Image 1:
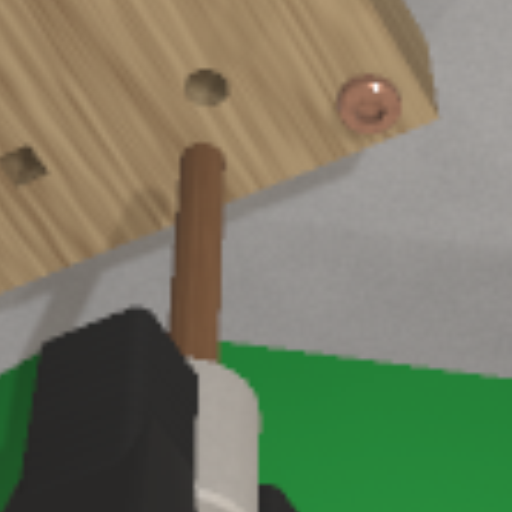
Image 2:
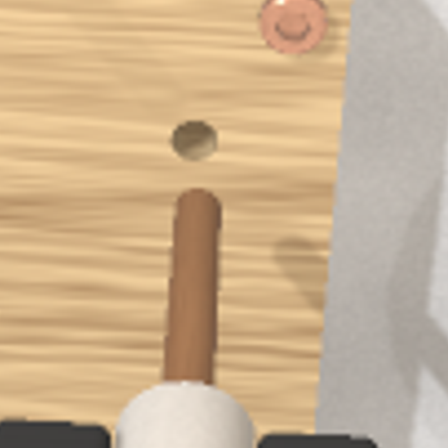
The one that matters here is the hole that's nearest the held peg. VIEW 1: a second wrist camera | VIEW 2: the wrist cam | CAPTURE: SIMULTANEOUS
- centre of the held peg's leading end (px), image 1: [202, 161]
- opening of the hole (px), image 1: [206, 88]
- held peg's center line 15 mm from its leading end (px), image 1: [197, 260]
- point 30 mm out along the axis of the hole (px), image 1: [196, 278]
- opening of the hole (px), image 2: [194, 141]
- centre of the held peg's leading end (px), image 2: [198, 208]
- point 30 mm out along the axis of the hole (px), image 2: [184, 320]
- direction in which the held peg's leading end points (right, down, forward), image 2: [0.05, -0.51, 0.86]
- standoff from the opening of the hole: 11.6 mm
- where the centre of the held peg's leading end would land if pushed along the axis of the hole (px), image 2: [201, 144]
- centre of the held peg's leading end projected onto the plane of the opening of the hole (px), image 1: [206, 94]

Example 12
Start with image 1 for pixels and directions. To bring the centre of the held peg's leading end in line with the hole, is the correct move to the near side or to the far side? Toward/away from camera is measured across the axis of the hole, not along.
near side

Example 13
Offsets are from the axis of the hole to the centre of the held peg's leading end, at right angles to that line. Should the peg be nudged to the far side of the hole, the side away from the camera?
No

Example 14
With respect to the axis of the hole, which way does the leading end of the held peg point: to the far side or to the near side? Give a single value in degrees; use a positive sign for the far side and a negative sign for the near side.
0
